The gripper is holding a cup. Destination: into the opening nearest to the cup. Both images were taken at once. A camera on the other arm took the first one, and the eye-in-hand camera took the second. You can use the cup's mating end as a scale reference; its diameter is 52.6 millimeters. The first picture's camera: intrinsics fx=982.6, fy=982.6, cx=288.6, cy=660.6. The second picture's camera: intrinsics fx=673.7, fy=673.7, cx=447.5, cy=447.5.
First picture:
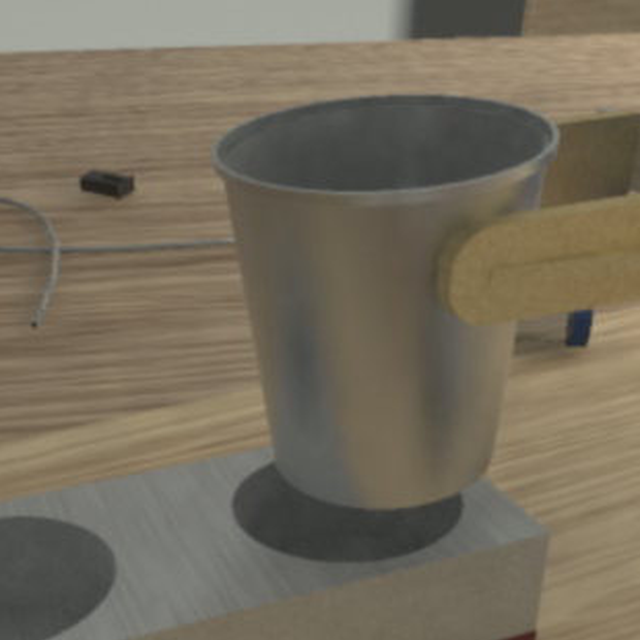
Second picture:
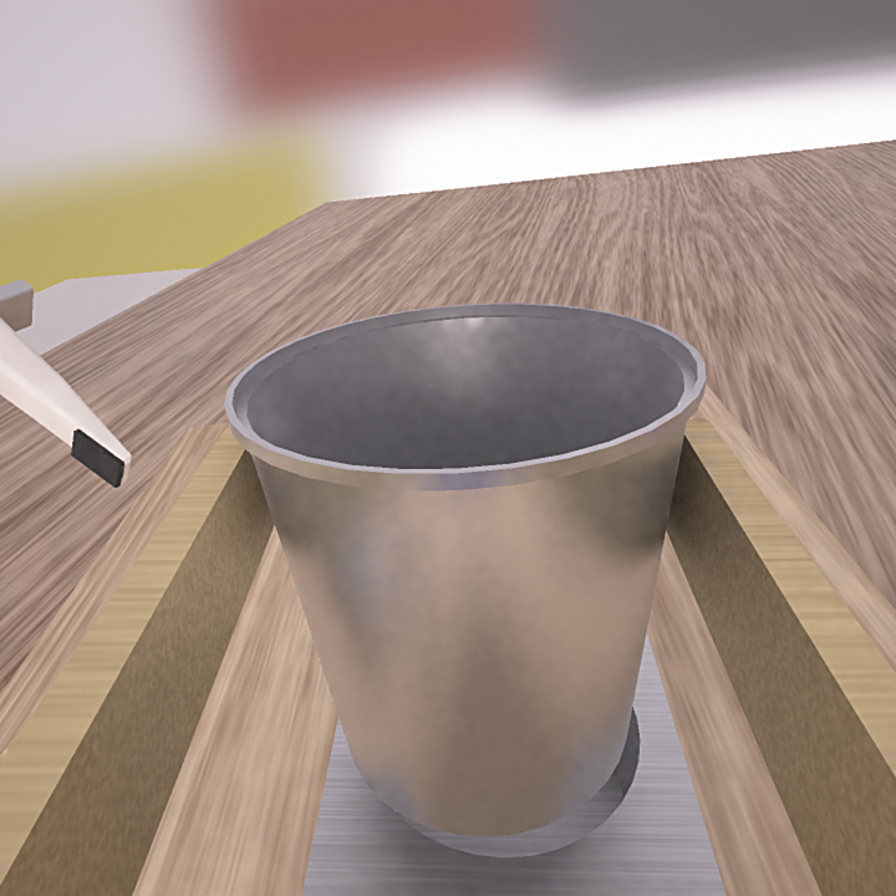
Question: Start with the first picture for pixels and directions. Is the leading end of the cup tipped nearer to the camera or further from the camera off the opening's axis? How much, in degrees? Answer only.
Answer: Further, 4.0°
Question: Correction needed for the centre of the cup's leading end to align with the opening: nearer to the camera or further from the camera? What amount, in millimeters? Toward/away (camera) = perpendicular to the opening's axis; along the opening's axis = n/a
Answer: Nearer, 1 mm
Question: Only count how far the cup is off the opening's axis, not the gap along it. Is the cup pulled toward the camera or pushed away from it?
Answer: pushed
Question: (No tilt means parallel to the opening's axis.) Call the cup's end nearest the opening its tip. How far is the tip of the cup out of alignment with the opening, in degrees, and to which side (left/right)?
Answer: 1.7 degrees, right
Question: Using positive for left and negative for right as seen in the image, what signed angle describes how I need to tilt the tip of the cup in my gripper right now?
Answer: 1.7°
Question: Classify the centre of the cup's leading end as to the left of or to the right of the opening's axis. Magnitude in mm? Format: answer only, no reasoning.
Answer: Right, 9 mm
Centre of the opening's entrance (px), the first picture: (346, 500)
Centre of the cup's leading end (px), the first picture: (382, 447)
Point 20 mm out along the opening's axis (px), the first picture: (347, 425)
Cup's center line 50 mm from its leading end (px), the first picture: (382, 234)
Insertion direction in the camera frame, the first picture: [0.03, 0.78, 0.62]
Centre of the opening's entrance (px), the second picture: (498, 717)
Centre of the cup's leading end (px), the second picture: (484, 703)
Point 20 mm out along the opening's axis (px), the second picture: (499, 649)
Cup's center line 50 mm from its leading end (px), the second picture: (468, 473)
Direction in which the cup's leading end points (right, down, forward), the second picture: [0.07, 0.89, 0.44]
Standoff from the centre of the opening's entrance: 14 mm
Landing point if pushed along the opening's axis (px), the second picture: (484, 751)
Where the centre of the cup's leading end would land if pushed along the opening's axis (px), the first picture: (381, 499)
